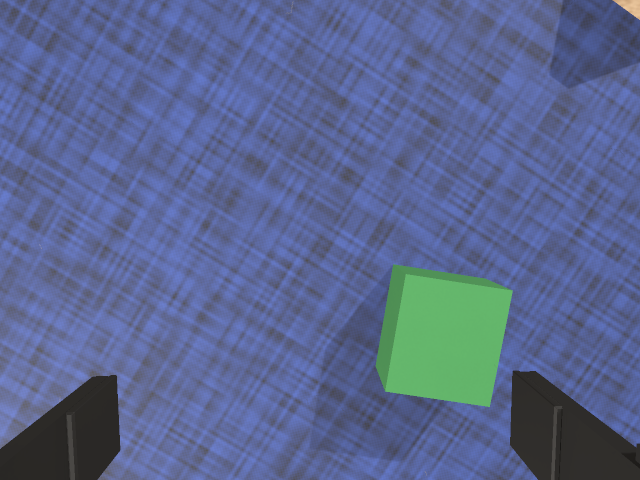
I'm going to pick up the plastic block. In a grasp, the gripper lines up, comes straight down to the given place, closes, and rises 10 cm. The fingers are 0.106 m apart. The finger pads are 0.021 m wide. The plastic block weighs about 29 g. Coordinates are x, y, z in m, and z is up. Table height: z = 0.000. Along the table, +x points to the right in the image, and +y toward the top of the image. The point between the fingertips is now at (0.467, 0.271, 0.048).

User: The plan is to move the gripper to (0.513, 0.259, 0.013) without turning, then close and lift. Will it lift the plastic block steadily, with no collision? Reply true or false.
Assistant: true
